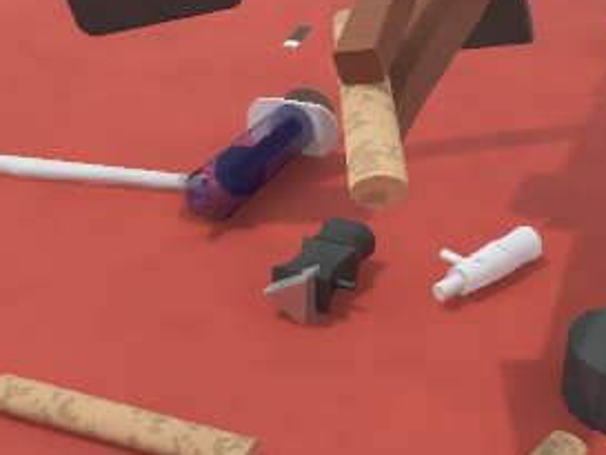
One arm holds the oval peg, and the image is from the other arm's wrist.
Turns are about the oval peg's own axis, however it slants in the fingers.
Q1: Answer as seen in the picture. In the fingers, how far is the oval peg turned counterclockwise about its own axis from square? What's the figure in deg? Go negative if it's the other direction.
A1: -17
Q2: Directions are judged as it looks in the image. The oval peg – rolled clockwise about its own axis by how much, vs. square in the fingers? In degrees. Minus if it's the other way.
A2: 17
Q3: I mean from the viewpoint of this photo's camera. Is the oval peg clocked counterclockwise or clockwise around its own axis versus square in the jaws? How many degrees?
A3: clockwise, 17 degrees
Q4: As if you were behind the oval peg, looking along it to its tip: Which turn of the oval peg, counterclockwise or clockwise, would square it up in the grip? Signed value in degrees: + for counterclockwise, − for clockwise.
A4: -17
